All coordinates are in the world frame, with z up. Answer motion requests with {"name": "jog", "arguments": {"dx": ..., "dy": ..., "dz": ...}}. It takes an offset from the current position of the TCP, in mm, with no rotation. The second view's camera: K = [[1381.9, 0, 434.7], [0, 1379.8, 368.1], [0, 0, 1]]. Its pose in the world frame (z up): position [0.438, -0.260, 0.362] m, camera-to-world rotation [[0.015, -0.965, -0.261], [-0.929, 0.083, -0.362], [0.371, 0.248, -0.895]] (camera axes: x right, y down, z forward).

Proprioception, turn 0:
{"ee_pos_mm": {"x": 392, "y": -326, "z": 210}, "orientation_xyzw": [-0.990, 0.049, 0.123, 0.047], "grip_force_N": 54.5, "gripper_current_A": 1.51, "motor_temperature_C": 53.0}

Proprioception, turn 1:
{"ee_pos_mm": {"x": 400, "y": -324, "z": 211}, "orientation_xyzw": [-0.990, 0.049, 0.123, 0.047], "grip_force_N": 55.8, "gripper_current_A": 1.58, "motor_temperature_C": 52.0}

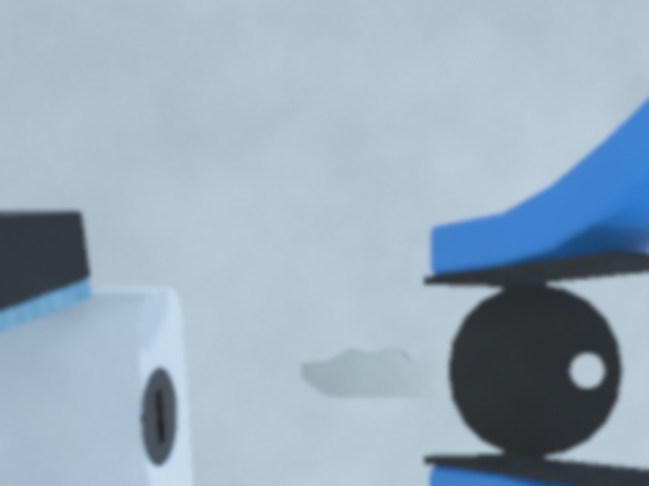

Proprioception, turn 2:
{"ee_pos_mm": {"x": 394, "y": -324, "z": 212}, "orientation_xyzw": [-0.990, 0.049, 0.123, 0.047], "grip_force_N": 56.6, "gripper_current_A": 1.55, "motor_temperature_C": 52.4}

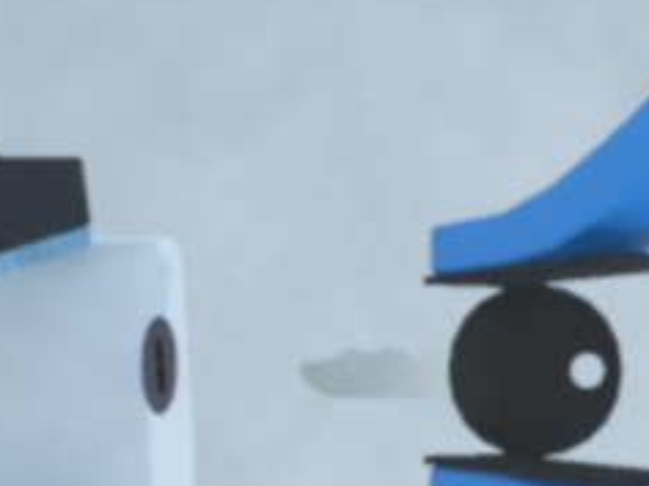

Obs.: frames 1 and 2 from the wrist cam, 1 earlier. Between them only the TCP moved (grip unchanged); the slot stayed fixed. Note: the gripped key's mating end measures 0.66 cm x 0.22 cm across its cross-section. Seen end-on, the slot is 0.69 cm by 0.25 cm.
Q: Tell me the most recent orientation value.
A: [-0.990, 0.049, 0.123, 0.047]
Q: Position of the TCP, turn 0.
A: {"x": 392, "y": -326, "z": 210}
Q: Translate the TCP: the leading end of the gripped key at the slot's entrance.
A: {"name": "jog", "arguments": {"dx": -1, "dy": 15, "dz": -12}}
